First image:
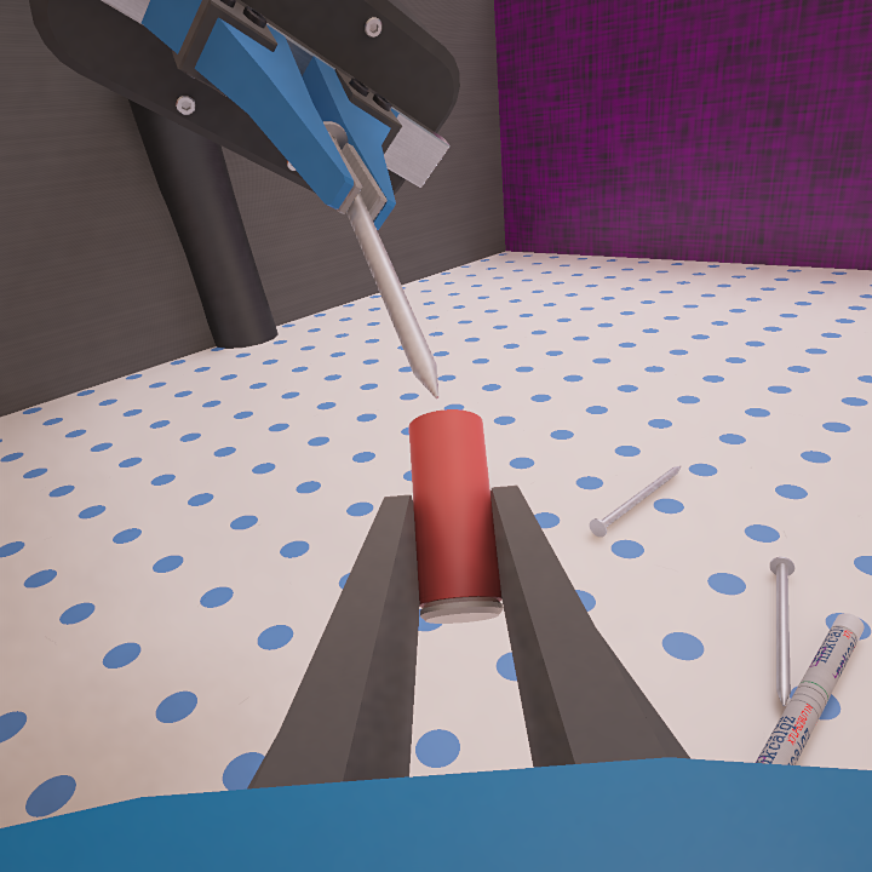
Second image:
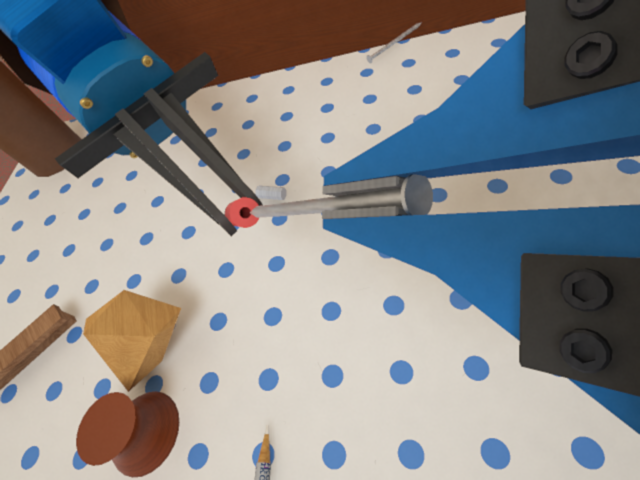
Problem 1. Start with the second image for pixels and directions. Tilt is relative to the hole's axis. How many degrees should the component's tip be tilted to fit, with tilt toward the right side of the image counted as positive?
18.6°
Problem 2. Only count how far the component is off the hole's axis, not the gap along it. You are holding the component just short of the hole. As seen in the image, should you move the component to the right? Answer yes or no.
No
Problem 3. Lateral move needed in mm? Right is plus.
-1.4 mm
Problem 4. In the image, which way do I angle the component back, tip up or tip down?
Tip up
